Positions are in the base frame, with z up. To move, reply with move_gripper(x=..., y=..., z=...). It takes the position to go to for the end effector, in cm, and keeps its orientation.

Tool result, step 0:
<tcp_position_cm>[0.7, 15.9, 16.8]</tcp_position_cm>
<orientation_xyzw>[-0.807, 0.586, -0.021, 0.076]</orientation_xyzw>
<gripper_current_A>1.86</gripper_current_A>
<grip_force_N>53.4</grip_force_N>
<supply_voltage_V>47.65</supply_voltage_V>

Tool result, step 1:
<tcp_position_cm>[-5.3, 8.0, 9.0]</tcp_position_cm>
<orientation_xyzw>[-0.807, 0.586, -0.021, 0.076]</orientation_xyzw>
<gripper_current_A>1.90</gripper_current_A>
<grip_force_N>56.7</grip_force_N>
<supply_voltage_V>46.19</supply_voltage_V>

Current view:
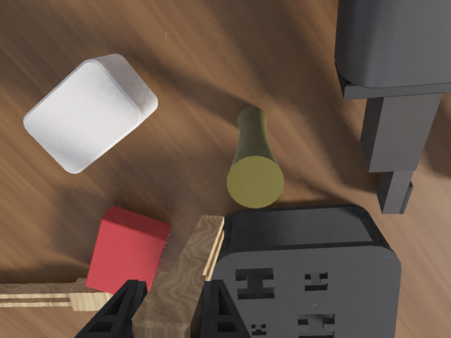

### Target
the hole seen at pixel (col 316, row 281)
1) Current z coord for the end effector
9.0

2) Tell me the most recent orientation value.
[-0.807, 0.586, -0.021, 0.076]
